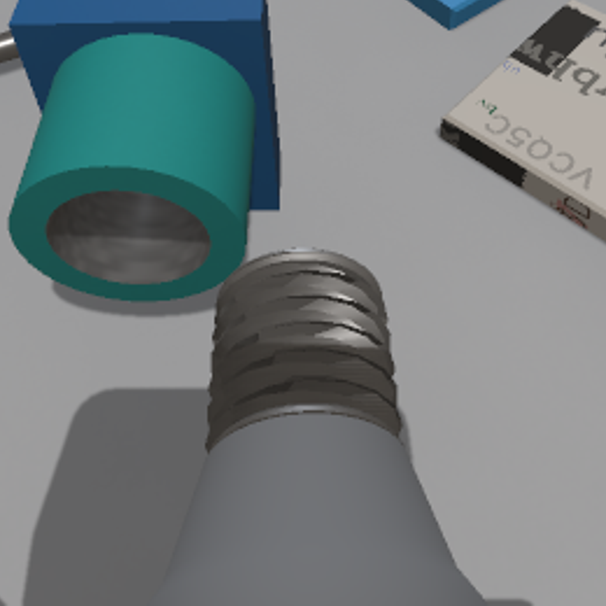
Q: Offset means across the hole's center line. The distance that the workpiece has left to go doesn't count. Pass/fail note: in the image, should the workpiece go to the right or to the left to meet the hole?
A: To the left
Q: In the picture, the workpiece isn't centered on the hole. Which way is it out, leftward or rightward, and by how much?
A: Rightward, 18.0 mm
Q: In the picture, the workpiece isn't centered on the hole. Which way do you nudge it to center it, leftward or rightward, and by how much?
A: Leftward, 18.0 mm
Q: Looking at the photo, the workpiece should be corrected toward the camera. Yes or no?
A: No
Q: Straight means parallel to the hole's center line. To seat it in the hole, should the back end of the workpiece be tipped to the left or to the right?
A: left
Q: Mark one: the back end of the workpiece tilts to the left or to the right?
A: right
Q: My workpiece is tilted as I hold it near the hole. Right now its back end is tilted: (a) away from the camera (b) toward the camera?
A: b
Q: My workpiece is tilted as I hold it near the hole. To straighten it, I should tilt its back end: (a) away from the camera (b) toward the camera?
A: a
